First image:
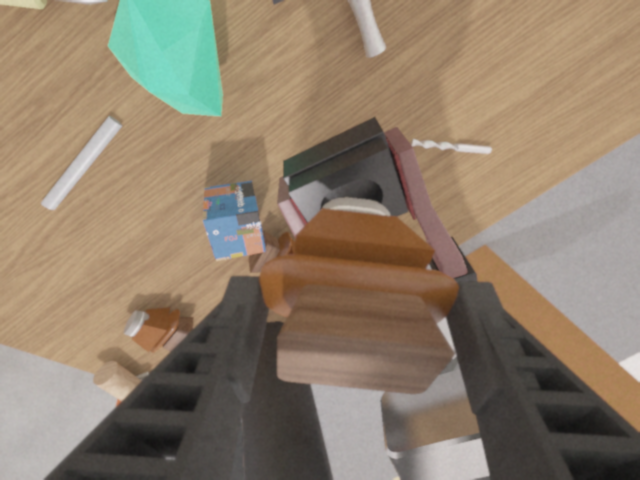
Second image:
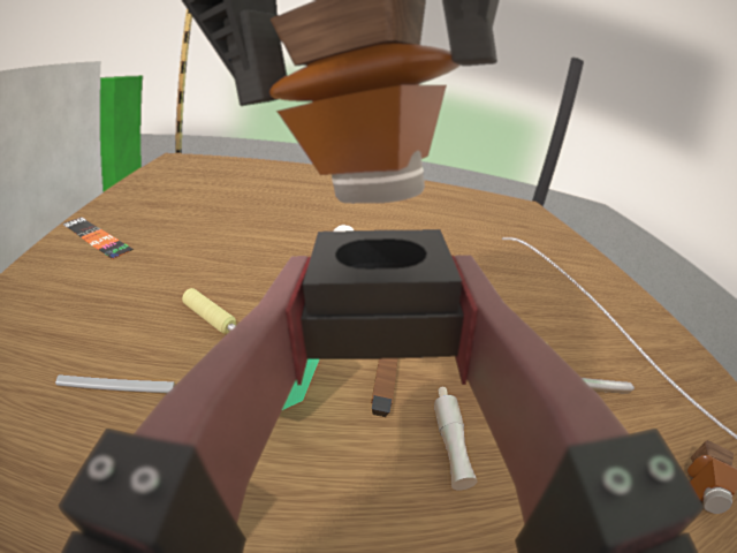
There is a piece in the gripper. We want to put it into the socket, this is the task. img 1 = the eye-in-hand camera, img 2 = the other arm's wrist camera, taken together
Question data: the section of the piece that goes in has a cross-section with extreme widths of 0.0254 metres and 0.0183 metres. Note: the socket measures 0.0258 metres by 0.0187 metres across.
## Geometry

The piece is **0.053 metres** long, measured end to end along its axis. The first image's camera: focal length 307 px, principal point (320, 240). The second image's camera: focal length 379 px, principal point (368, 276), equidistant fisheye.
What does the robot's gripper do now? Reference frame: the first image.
Tilt the piece's back end 9° right and 4° away from the camera, pivoting on its tip. Turn it 30° counterclockwise, as seen from its back end. Move the piece 1 mm right and 5 mm away from the camera. Then guide it straight in.

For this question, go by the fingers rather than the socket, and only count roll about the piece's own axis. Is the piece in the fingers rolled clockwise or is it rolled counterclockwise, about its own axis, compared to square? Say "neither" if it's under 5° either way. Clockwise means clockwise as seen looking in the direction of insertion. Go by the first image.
clockwise

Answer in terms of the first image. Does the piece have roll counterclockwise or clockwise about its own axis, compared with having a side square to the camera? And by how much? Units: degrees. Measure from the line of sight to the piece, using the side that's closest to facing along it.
clockwise, 11°
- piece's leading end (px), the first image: (354, 219)
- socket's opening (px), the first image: (351, 203)
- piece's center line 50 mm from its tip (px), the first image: (358, 354)
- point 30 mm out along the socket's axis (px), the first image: (367, 257)
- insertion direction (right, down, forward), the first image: [-0.10, -0.68, 0.73]
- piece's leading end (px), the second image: (379, 194)
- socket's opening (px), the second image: (381, 252)
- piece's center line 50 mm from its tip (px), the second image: (349, 13)
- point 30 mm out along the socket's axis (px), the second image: (380, 145)
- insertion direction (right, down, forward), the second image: [0.02, 0.86, 0.50]
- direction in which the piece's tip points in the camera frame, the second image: [0.16, 0.89, 0.43]
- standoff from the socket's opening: 15 mm
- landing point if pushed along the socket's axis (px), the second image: (380, 245)
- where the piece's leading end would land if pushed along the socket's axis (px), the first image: (347, 194)
